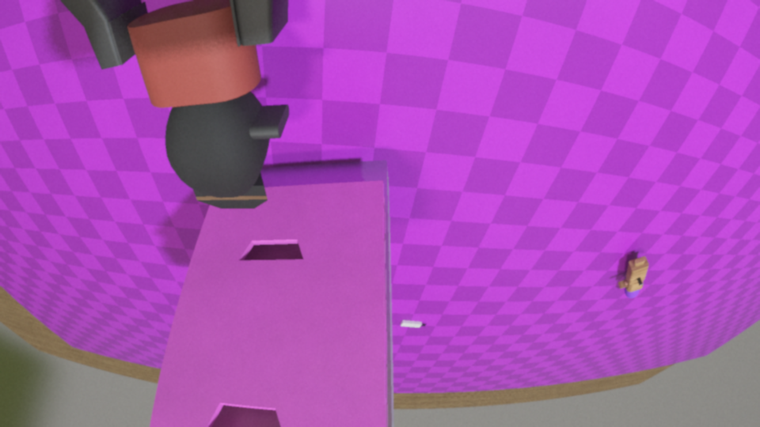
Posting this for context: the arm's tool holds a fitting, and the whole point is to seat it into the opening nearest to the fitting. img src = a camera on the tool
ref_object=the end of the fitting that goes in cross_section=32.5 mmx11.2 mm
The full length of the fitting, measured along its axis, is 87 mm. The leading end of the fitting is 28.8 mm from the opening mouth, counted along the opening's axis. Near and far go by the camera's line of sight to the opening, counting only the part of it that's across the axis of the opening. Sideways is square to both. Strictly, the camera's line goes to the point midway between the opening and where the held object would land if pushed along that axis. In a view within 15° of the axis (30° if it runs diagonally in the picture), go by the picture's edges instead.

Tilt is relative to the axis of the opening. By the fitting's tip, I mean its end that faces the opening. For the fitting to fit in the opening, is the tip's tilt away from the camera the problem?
No
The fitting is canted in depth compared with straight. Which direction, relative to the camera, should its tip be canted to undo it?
Away from the camera
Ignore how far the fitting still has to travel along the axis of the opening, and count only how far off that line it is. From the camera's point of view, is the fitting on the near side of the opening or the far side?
The far side.
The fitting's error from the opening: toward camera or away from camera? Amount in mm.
Away from camera, 8.1 mm.
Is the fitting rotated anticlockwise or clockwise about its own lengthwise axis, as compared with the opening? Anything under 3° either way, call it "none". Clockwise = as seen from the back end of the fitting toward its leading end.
none
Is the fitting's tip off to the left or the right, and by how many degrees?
The left, 5.6°
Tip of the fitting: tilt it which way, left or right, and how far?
5.6° to the right
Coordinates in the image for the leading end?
[239, 204]
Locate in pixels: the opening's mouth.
[272, 249]
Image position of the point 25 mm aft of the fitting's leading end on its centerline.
[224, 159]
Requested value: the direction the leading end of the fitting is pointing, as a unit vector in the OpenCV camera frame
[0.00, 0.71, 0.71]
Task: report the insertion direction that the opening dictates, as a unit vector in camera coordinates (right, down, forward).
[0.07, 0.65, 0.76]
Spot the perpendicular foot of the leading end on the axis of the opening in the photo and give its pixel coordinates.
[253, 211]
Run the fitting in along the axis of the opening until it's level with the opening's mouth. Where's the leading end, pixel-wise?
[258, 242]
